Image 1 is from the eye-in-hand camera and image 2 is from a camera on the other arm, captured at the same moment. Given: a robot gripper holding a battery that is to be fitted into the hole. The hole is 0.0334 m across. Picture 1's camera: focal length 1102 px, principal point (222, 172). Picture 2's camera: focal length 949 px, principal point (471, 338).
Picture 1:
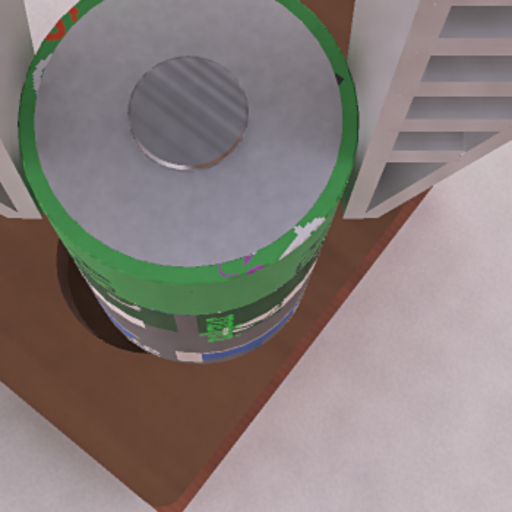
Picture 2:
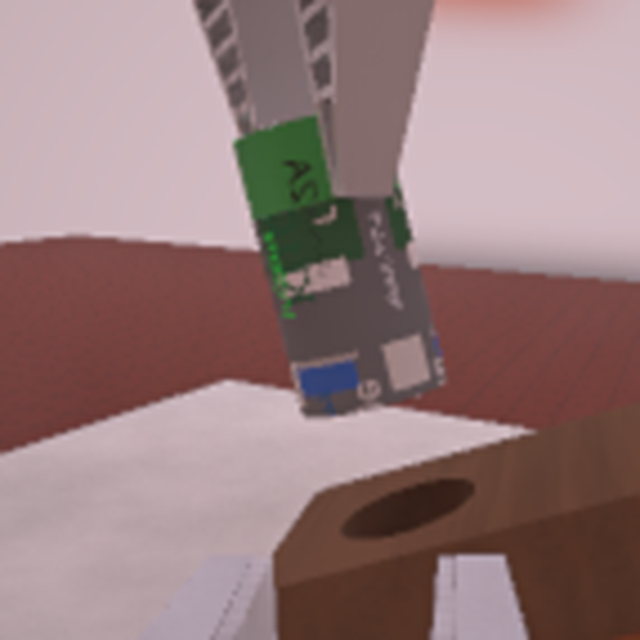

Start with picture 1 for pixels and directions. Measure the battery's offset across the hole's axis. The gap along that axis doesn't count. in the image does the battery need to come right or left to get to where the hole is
left
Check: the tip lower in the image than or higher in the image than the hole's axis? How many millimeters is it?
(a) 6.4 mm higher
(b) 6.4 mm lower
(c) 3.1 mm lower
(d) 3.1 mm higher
c
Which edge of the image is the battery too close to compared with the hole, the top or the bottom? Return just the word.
bottom
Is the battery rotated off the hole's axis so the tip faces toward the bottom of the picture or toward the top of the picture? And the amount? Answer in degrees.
Down, 5°
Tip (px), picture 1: (200, 253)
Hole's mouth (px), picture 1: (151, 257)
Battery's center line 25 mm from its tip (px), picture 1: (196, 210)
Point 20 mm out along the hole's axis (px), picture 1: (144, 241)
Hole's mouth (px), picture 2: (407, 507)
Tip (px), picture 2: (375, 398)
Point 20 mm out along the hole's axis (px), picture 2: (382, 429)
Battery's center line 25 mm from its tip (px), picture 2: (348, 289)
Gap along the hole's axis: 29.3 mm
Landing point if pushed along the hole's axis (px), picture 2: (415, 518)
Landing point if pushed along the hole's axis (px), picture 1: (202, 275)
